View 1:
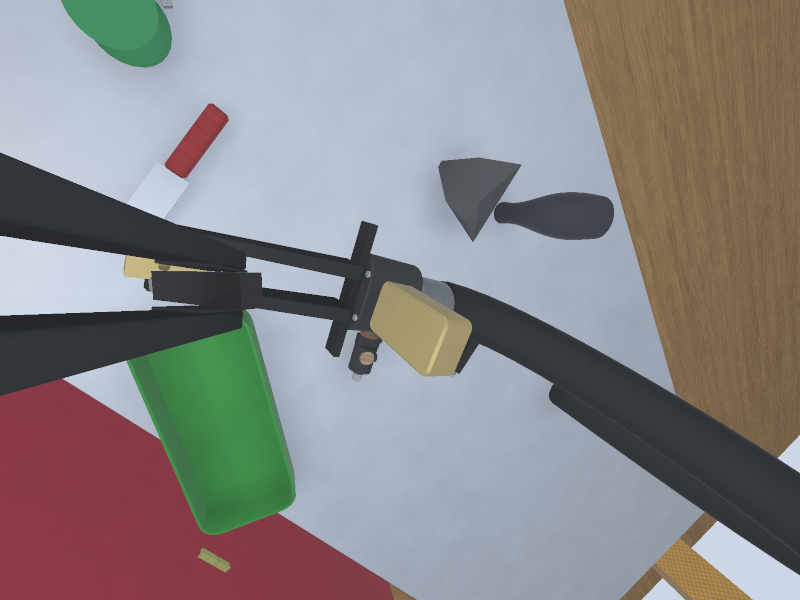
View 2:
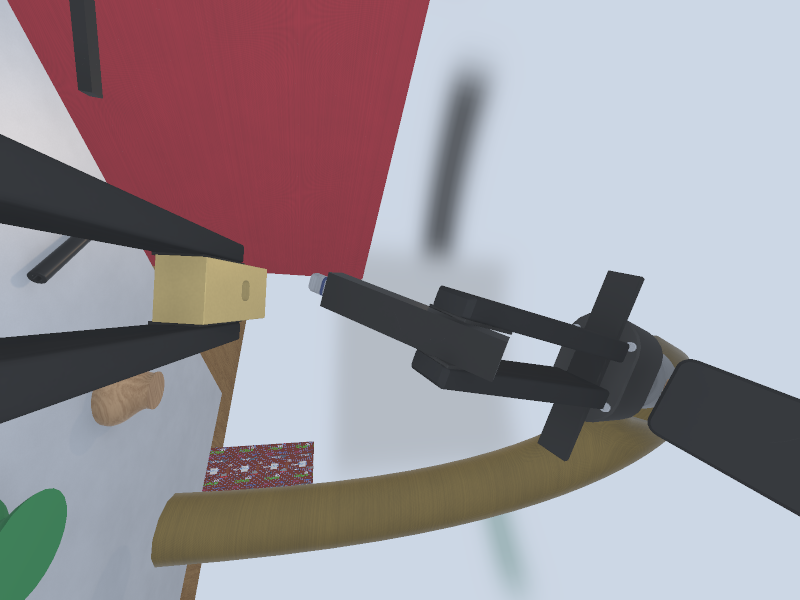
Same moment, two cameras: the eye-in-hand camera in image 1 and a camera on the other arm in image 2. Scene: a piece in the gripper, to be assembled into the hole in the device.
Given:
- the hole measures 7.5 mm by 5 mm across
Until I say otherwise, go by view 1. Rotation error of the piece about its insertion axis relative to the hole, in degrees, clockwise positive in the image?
-8
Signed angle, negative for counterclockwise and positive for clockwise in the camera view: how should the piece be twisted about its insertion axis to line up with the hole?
8°
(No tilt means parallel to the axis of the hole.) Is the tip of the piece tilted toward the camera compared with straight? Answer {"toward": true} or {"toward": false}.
{"toward": false}
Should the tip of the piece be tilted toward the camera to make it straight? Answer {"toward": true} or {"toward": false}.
{"toward": true}
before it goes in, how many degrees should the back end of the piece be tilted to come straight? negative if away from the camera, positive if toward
-10°
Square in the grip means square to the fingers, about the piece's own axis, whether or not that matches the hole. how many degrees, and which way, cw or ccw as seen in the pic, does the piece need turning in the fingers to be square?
7° cw
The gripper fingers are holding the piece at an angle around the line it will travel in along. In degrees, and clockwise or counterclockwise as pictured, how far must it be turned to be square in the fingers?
7 degrees, clockwise
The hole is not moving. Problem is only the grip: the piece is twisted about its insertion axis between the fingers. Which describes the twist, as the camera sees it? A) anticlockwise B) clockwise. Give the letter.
A
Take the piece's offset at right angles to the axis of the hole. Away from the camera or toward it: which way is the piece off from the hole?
away
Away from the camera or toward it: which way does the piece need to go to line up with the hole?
toward
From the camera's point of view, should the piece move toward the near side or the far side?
Toward the near side.
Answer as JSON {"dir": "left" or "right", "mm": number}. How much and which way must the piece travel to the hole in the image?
{"dir": "right", "mm": 6.6}
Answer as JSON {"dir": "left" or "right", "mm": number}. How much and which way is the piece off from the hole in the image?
{"dir": "left", "mm": 6.6}
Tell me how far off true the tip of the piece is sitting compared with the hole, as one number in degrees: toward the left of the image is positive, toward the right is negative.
22°
